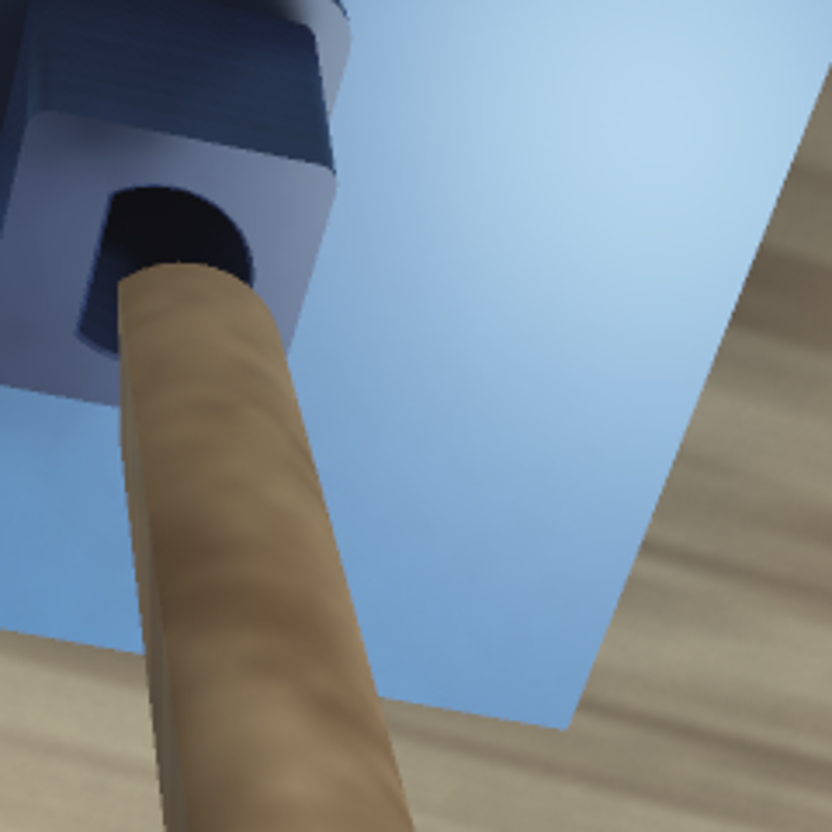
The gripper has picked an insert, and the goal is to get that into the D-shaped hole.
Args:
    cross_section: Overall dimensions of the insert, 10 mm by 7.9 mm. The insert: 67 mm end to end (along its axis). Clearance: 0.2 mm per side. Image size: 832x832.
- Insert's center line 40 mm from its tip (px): (248, 761)
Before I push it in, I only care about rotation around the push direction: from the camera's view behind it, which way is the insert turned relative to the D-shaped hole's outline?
Counterclockwise
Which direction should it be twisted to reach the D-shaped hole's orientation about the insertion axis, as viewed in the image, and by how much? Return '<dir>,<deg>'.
clockwise,13
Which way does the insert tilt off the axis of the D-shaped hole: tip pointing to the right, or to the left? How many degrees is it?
Left, 3°
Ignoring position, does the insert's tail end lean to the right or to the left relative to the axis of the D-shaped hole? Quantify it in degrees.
Right, 3°
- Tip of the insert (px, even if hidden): (177, 357)
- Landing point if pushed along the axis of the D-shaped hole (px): (172, 218)
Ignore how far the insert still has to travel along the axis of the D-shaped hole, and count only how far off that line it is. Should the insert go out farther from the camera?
Yes
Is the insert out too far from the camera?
No
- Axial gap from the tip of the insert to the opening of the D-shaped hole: 14.5 mm
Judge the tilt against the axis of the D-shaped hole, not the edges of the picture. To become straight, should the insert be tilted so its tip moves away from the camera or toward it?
It should be tilted so its tip moves toward the camera.
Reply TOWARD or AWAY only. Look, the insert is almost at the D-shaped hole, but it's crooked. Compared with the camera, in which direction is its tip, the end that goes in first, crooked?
AWAY
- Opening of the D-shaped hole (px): (151, 277)
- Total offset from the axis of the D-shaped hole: 3.6 mm
